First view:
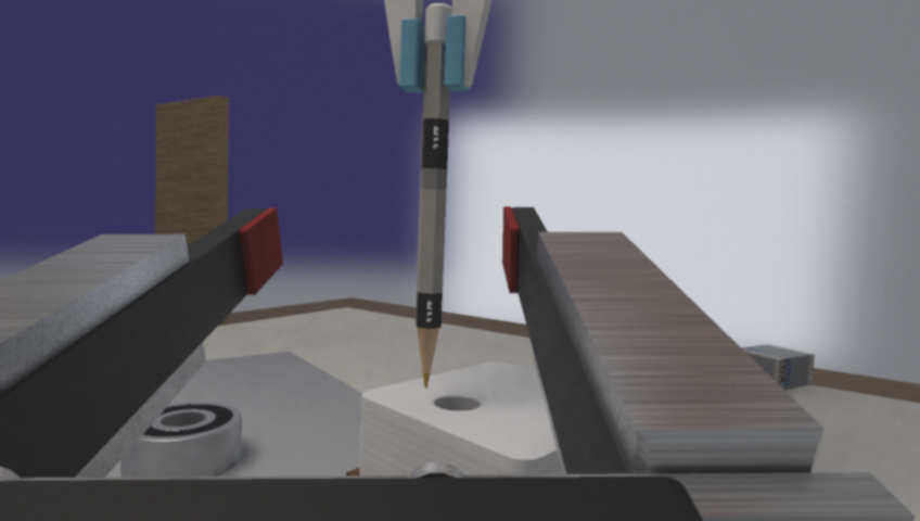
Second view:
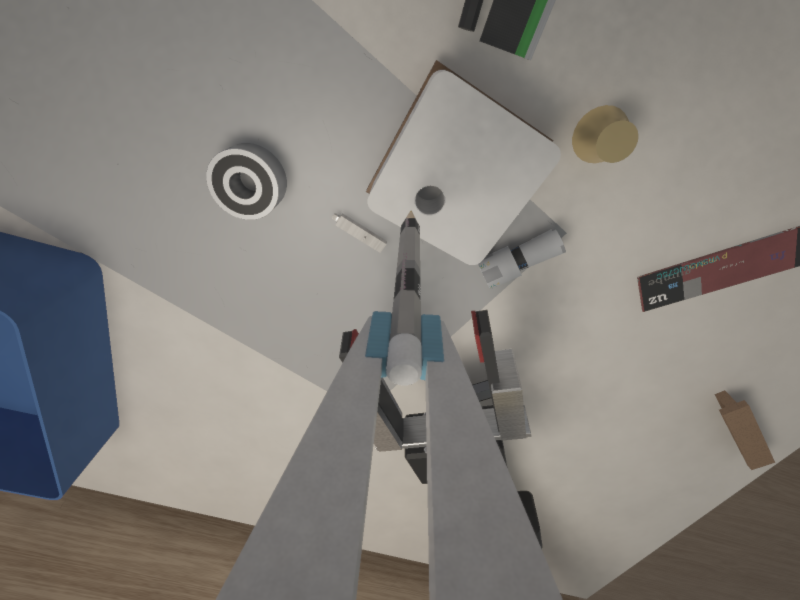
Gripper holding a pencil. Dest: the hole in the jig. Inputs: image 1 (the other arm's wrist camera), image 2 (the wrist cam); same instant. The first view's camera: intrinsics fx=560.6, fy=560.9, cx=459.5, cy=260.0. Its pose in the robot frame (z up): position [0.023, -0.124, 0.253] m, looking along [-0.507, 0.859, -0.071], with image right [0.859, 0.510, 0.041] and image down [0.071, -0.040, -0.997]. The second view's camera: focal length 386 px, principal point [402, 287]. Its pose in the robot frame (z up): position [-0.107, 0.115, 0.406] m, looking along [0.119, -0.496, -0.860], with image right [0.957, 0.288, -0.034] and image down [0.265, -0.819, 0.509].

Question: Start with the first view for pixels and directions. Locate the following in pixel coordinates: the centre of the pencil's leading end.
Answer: [425, 387]
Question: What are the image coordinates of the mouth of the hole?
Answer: [457, 402]
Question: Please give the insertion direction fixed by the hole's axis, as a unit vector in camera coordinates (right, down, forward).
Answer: [-0.04, 1.00, 0.07]
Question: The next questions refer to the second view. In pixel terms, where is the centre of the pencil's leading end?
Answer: [411, 211]
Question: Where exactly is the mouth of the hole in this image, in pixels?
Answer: [429, 200]
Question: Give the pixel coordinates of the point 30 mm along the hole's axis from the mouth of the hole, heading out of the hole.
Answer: [431, 219]
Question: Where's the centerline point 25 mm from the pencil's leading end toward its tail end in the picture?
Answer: [410, 227]
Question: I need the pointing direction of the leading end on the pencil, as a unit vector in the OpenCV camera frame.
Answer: [0.03, -0.51, 0.86]
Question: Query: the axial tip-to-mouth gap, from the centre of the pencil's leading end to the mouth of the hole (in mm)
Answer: 6
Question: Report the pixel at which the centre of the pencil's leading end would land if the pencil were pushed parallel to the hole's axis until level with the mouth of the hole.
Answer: [411, 207]
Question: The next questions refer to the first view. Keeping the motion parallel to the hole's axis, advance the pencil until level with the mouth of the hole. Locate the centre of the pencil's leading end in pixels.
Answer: [425, 402]
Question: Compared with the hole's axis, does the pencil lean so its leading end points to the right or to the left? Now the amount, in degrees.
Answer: 0°
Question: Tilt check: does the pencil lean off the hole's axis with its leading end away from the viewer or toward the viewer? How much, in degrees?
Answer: 0°
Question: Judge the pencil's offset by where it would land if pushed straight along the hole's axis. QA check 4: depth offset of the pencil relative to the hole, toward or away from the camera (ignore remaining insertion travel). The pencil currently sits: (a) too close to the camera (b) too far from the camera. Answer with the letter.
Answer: a
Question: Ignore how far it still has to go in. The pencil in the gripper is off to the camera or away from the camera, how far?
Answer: To the camera, 2 mm.
